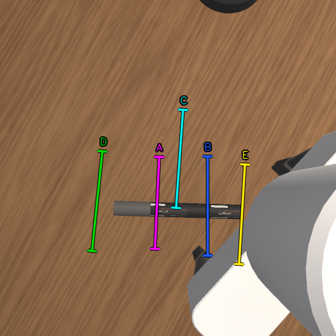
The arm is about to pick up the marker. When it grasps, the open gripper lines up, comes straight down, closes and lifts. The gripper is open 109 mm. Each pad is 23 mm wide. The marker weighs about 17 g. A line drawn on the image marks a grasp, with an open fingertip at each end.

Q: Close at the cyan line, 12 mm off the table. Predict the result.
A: A finger hits the marker on the way in.
